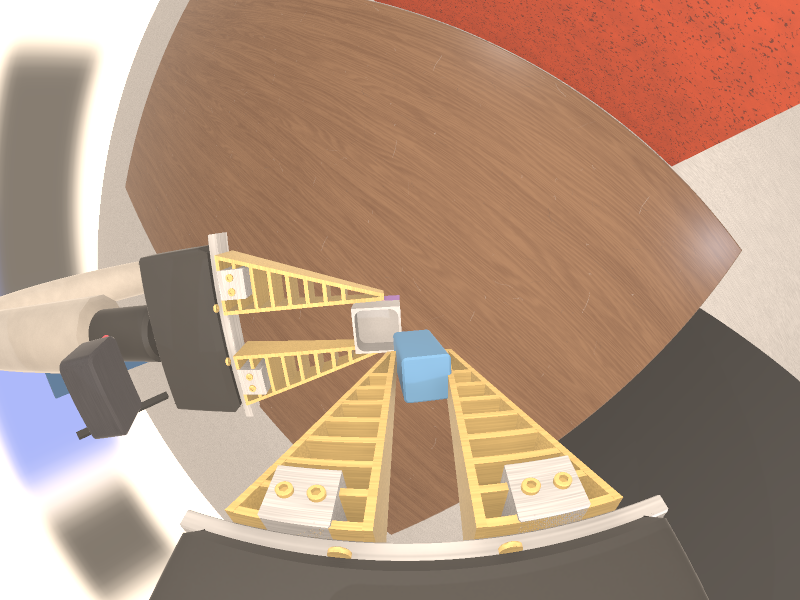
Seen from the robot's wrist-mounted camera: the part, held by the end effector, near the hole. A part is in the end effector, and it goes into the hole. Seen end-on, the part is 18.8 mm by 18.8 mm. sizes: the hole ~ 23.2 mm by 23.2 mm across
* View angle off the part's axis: 18°

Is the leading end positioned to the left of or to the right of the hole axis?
Right

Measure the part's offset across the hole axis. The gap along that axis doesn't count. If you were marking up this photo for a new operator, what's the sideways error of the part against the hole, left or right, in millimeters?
Right, 18 mm
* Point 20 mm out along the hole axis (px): [375, 345]
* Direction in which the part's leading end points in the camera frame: [-0.11, -0.13, 0.98]
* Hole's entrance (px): [377, 330]
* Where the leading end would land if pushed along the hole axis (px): [411, 340]
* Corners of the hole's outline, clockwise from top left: [353, 311], [397, 308], [400, 349], [357, 351]

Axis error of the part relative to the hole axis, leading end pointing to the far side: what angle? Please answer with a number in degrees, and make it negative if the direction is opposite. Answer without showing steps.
7

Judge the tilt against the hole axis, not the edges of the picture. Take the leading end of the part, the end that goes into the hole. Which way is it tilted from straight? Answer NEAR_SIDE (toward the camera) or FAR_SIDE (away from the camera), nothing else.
FAR_SIDE
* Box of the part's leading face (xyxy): [394, 330, 430, 366]
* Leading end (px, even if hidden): [412, 348]

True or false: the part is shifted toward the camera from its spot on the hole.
False

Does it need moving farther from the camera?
No.

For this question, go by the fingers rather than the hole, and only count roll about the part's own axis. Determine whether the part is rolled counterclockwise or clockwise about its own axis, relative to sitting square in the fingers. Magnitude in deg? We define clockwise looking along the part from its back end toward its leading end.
Counterclockwise, 1°
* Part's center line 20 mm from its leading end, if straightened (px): [415, 366]
